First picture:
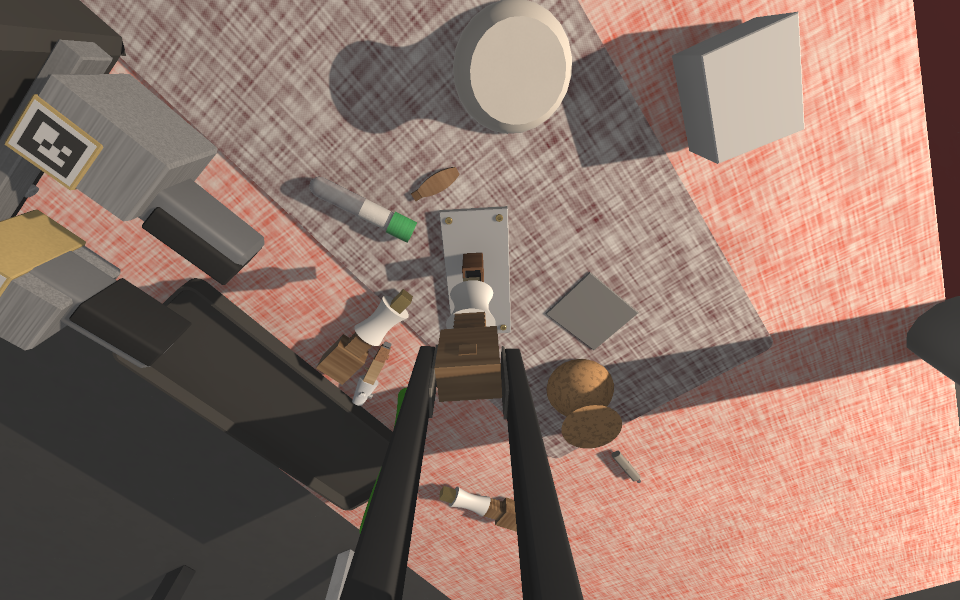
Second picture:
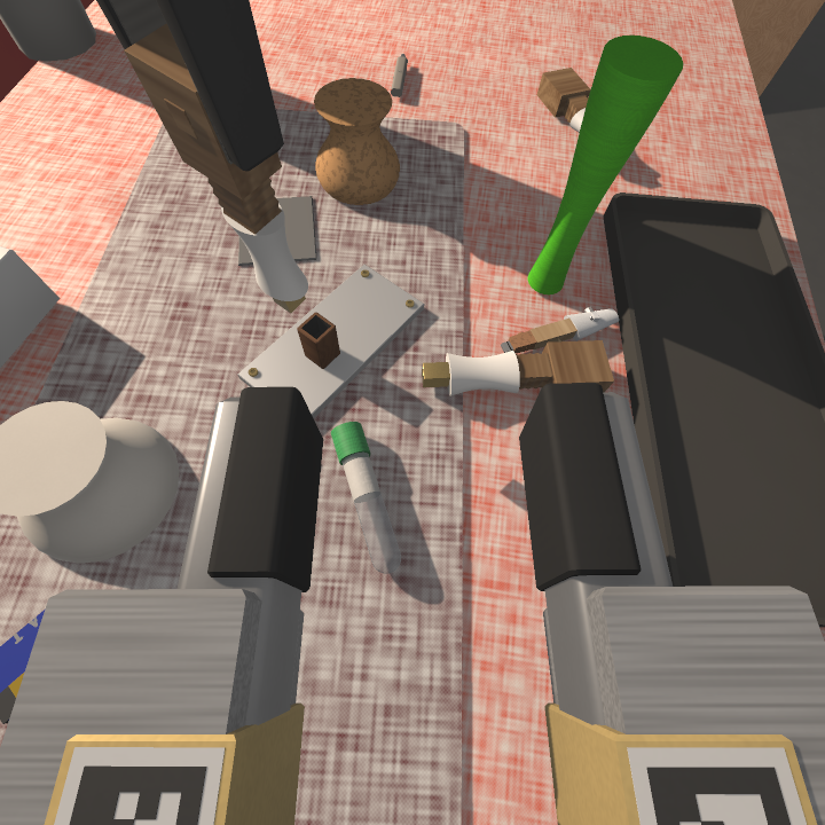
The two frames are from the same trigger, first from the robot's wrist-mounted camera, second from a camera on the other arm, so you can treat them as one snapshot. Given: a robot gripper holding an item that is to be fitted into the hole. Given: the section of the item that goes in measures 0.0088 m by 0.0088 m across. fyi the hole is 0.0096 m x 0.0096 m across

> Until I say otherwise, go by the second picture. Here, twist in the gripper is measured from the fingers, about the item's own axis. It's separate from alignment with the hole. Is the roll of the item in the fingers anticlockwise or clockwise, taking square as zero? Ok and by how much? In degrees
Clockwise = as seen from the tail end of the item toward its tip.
6 deg anticlockwise
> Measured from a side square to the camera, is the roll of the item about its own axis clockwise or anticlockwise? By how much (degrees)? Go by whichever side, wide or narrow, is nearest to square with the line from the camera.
28 deg anticlockwise
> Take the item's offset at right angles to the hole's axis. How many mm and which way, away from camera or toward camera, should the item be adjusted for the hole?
4.7 mm away from the camera.
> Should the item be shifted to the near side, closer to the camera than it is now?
No
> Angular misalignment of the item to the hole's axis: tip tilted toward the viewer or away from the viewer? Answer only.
away
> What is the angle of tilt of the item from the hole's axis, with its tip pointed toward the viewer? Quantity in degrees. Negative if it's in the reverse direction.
-2
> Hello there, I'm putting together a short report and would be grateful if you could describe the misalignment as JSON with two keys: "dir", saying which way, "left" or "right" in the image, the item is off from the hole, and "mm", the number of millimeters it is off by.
{"dir": "left", "mm": 7.5}
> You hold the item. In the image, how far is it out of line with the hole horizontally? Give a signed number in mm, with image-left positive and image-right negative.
+7.5 mm
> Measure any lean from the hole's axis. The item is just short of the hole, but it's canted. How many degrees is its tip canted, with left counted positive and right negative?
-4°
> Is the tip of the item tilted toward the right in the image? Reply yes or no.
yes
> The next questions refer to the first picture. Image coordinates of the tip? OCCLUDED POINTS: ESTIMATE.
(471, 284)
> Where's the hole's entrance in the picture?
(473, 277)
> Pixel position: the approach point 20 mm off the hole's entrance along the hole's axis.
(472, 293)
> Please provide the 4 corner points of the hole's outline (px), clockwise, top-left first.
(464, 270), (480, 269), (481, 283), (465, 284)
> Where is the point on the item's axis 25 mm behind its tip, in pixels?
(471, 304)
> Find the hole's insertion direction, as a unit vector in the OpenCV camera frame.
[0.00, -0.50, 0.87]
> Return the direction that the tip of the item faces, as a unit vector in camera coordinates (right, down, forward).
[-0.01, -0.43, 0.90]
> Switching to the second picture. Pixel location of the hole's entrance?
(316, 327)
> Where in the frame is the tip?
(290, 301)
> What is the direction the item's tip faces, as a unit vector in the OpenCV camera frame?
[0.01, 0.38, 0.92]
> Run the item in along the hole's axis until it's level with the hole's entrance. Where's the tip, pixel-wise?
(301, 339)
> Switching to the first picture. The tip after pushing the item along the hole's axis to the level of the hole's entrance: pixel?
(472, 264)
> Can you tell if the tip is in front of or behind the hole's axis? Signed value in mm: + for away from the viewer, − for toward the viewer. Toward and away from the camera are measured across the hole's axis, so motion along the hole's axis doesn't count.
-8.9
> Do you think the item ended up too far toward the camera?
Yes
